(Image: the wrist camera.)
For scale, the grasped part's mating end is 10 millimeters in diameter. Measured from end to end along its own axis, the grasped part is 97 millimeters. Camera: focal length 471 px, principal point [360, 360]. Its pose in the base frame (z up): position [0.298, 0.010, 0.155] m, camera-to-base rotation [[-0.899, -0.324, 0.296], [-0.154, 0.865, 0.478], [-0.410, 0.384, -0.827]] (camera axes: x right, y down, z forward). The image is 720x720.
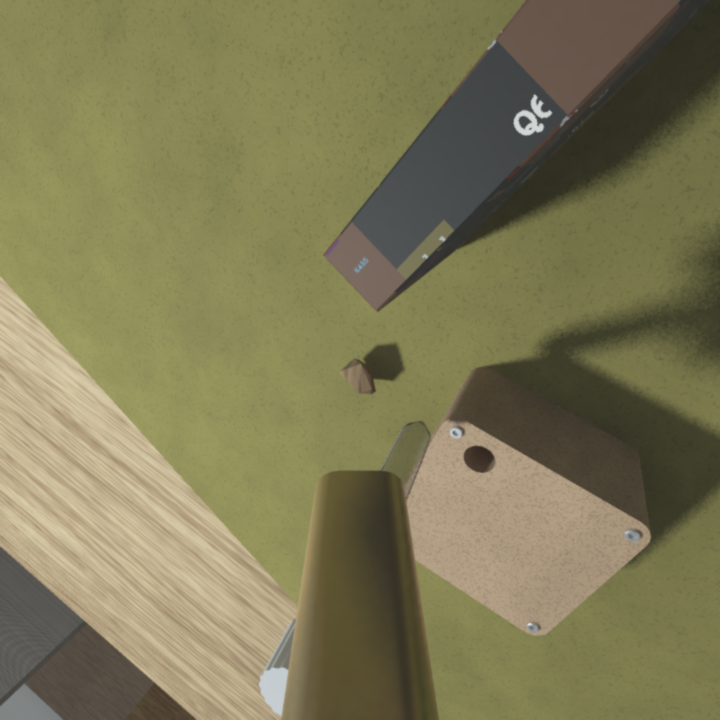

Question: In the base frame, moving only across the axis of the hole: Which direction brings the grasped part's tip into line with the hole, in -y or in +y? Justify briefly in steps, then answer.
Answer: Move right ≈ 22.4 mm, along [-0.99, 0.11, 0.00]
Move away from the camera ≈ 6.5 mm, along [0.11, 0.99, 0.00]
y: 22.4 × 0.11 + 6.5 × 0.99 = 8.9 mm
Answer: +y
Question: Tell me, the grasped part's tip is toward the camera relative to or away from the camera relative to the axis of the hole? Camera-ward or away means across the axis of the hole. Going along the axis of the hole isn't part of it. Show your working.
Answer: Leading end at [421, 424], hole at [479, 459]
Gap along the axis ≈ 5.8 mm
Pushed straight in, it lands at [426, 415]
Its miss has a component of 15.5 px toward the camera
Scale that way ≈ 2.36 px/mm
Offset = 15.5 / 2.36 = 6.6 mm
Answer: toward
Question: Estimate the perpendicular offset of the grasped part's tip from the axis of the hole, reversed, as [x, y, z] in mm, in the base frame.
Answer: [-21.6, 9.0, 0.0]
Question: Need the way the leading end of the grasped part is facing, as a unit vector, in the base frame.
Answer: [0.08, 0.10, -0.99]
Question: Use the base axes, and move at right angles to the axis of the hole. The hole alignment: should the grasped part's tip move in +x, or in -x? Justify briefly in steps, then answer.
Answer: Move right ≈ 22.4 mm, along [-0.99, 0.11, 0.00]
Move away from the camera ≈ 6.5 mm, along [0.11, 0.99, 0.00]
x: 22.4 × -0.99 + 6.5 × 0.11 = -21.5 mm
Answer: -x
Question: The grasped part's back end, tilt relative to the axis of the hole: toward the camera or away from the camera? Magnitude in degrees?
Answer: 6° toward
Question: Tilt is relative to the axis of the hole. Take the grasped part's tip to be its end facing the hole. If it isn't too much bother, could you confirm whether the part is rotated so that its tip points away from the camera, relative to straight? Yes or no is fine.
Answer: Yes
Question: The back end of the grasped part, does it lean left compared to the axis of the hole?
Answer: no
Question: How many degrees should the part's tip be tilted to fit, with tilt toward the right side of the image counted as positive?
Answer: 4°
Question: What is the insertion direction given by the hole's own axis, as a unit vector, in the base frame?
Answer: [0.00, 0.00, -1.00]
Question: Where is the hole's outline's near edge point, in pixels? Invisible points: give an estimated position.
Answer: [485, 447]
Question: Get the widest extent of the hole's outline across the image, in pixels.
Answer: 33
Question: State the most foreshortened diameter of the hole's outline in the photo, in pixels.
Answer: 26
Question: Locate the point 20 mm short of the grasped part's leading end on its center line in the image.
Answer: [407, 453]
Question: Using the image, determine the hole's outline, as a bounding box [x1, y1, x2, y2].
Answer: [463, 445, 495, 472]
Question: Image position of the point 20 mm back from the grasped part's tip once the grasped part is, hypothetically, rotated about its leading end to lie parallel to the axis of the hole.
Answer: [401, 456]
